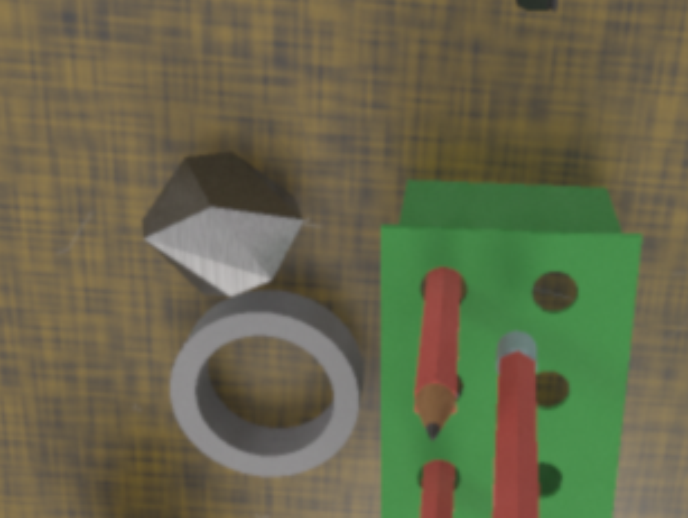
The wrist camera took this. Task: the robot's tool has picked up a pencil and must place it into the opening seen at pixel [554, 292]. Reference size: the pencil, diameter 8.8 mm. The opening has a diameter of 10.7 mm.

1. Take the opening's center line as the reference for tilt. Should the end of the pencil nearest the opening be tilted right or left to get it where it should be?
left
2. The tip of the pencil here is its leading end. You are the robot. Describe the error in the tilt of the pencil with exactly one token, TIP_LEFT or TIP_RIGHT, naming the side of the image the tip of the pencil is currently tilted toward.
TIP_RIGHT
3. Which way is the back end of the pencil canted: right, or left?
It's canted left.
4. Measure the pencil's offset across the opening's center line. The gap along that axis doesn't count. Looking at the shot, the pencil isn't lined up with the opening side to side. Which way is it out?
Left
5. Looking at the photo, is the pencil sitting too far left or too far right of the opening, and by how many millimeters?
Too far left, 10.0 mm
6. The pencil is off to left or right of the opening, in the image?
Left
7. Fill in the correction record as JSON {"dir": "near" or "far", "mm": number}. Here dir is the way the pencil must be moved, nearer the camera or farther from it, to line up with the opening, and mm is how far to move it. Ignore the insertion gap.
{"dir": "near", "mm": 7.6}
